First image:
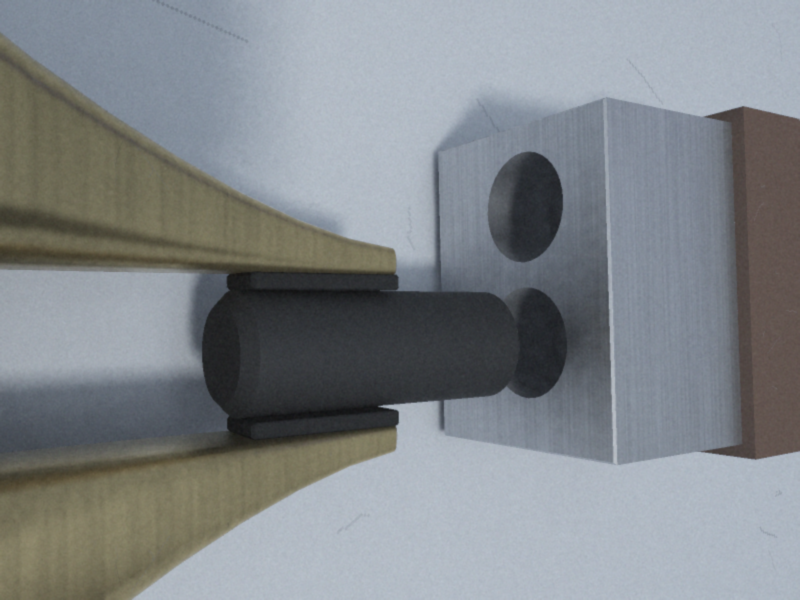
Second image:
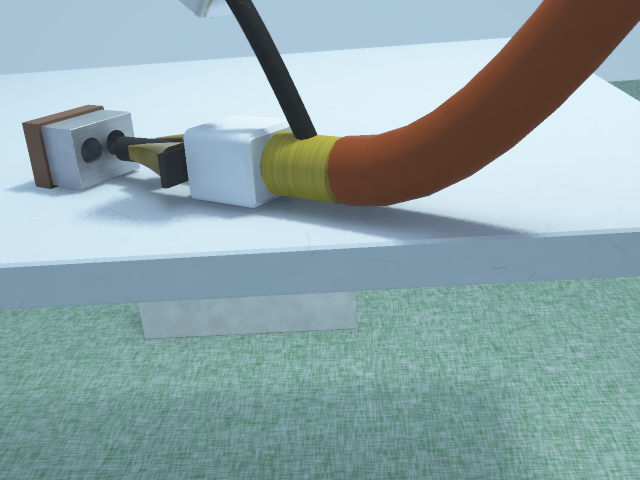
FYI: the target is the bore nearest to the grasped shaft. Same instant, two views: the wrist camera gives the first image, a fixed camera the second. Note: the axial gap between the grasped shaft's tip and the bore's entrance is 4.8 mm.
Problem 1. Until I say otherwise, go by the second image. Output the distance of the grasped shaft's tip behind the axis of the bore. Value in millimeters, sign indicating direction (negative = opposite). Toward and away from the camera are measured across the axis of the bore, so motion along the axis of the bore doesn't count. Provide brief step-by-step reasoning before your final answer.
The second image: tip at (121, 148), bore at (116, 142)
The first image: tip at (491, 343), bore at (526, 342)
Let g be the gap along the axis, d the offset away from the second image's camera, and s the offset downward in the second image
s ≈ 3.8 mm
In the second image it looks 4.2 mm out along the axis: 0.66 g + 0.75 d = 4.2
In the first image it looks -0.1 mm across the axis (down is positive): 0.93 d - 0.37 s = -0.1
Solving: g = 4.8 mm, d = 1.4 mm
Final answer: 1.4
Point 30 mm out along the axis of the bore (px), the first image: (385, 348)
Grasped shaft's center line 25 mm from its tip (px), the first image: (374, 348)
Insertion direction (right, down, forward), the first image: [0.83, 0.00, 0.55]
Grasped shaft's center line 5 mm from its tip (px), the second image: (126, 148)
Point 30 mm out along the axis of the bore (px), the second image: (144, 145)
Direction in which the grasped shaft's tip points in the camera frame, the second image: [-0.83, -0.13, 0.55]
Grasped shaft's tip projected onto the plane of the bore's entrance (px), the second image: (117, 147)
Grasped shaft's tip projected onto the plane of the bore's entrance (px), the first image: (511, 342)
